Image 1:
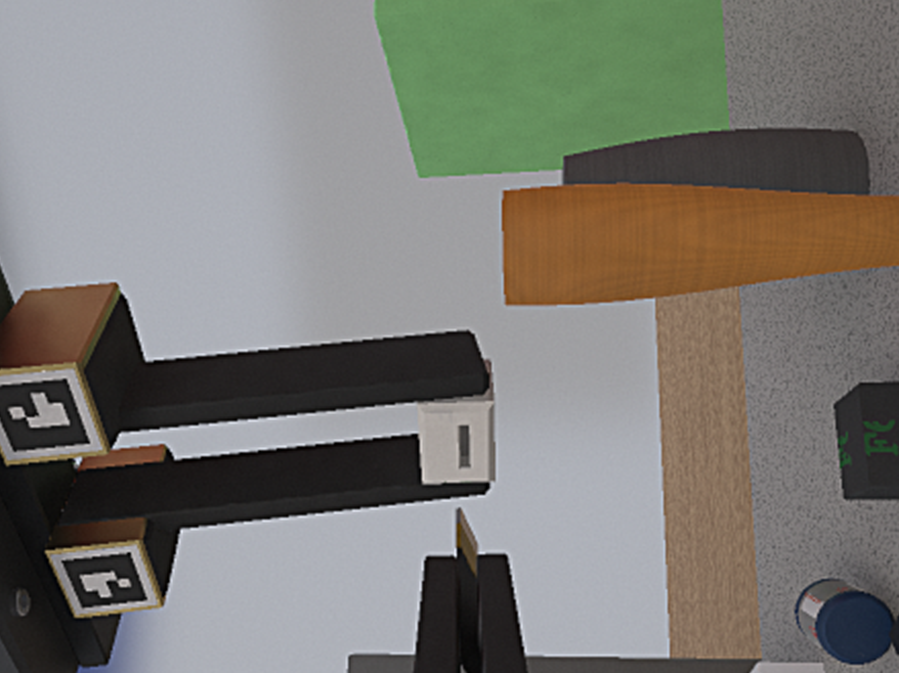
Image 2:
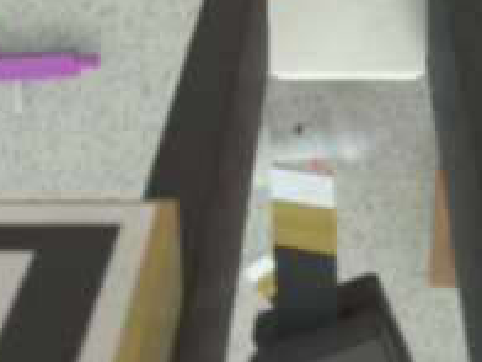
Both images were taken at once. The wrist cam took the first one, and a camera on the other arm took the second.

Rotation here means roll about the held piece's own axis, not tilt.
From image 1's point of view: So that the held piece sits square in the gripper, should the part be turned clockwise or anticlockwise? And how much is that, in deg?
clockwise, 19 deg
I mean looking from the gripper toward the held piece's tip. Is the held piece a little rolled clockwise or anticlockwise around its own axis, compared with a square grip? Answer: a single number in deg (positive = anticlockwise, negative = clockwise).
19
